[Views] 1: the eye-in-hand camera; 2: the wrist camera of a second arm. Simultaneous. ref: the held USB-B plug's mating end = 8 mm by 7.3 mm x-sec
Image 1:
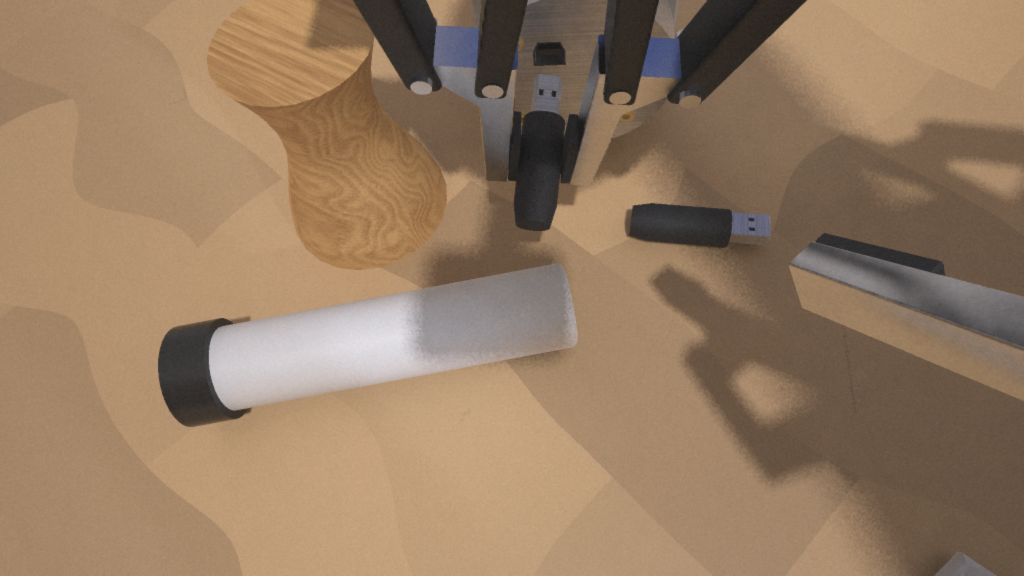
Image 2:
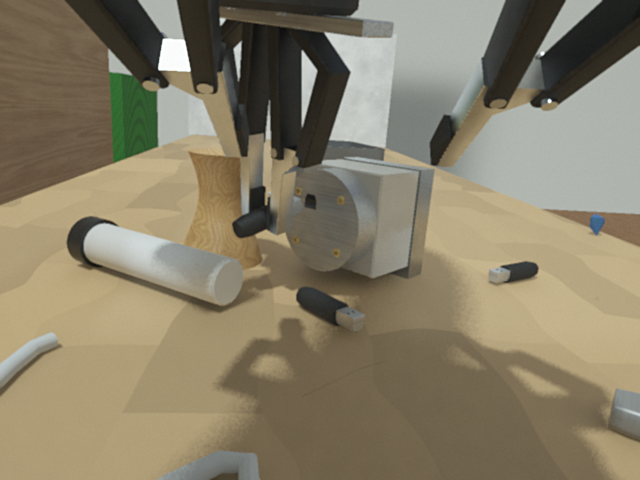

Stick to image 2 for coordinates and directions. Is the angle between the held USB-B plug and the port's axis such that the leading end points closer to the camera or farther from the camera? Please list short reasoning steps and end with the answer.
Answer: Leading end at (298, 203)
30 mm back along its center line: (256, 221)
If it were straight, that would be at (259, 208)
The difference has a component of 5.8 px farther from the camera
At about 1.19 px/mm, that's 5.8 / 1.19 = 4.9 mm
Its rear end leans asin(4.9 / 30) = 9° that way, so its leading end points closer to the camera
=> closer

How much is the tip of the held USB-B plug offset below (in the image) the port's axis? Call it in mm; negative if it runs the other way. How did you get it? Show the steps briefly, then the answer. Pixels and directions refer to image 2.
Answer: Leading end at (298, 203), port at (310, 201)
Gap along the axis ≈ 10.3 mm
Pushed straight in, it lands at (310, 201)
Its miss has a component of 0.1 px down in the image
Scale that way ≈ 1.67 px/mm
Offset = 0.1 / 1.67 = 0.1 mm
=> 0.1

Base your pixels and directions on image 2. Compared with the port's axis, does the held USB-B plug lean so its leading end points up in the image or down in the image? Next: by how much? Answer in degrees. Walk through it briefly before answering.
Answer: Leading end at (298, 203)
30 mm back along its center line: (256, 221)
If it were straight, that would be at (259, 208)
The difference has a component of 12.7 px down in the image
At about 1.84 px/mm, that's 12.7 / 1.84 = 6.9 mm
Its rear end leans asin(6.9 / 30) = 13° that way, so its leading end points up in the image
=> up, 13 degrees

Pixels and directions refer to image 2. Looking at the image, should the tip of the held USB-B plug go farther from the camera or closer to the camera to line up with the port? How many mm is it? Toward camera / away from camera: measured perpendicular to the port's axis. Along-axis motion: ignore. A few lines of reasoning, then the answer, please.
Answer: Image 2: leading end at (298, 203), port at (310, 201)
Image 1: leading end at (548, 80), port at (549, 54)
Let g be the gap along the axis, d the offset away from image 2's camera, and s the offset downward in image 2
s ≈ 0.0 mm
In image 2 it looks 7.2 mm out along the axis: 0.69 g + 0.72 d = 7.2
In image 1 it looks -0.1 mm across the axis (right is positive): -0.95 d + 0.32 s = -0.1
Solving: g = 10.3 mm, d = 0.1 mm
=> closer, 0.1 mm

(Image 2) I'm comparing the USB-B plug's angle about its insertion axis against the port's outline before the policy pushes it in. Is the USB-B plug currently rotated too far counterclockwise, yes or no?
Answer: No.

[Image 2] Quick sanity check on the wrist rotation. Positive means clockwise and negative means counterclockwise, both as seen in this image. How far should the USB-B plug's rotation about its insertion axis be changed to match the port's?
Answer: -8°
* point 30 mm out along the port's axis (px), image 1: (547, 135)
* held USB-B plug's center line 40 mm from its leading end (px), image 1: (533, 215)
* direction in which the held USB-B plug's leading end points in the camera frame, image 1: [0.11, -0.98, 0.19]
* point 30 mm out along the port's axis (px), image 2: (273, 206)
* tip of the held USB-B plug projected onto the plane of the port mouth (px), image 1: (548, 54)

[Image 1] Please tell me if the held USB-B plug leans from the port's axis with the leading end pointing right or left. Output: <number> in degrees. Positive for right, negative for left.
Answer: 5

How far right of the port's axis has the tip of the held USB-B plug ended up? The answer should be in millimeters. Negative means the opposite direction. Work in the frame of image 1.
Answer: -0.1
